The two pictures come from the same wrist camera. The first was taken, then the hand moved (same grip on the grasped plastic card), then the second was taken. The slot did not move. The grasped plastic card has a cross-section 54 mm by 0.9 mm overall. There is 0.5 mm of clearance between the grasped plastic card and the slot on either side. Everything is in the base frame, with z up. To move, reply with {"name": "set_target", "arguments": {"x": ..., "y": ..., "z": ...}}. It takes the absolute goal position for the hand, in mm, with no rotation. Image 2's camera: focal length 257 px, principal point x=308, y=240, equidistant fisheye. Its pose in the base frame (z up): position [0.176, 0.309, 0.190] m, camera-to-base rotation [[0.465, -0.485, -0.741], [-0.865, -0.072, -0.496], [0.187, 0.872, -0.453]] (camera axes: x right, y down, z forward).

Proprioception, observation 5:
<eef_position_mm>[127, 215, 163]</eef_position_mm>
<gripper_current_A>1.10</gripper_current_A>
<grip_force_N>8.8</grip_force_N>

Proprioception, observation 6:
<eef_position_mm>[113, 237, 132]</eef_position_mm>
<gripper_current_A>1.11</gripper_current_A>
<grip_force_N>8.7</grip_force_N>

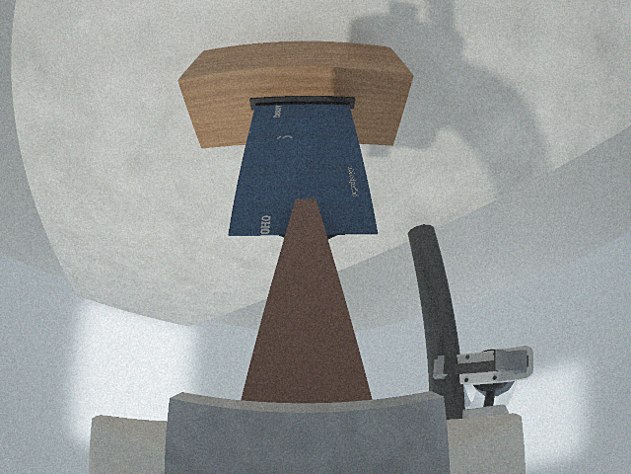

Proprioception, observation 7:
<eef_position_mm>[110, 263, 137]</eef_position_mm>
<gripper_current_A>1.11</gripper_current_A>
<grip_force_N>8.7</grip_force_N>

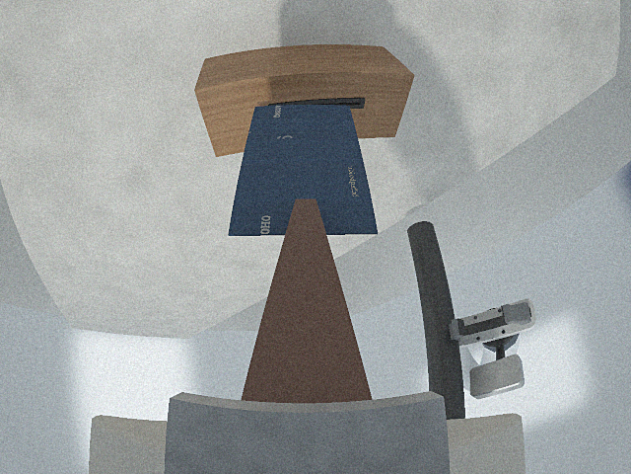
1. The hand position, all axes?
[110, 263, 137]
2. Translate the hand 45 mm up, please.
{"name": "set_target", "arguments": {"x": 110, "y": 263, "z": 182}}
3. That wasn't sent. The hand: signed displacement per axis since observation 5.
[-17, 48, -26]
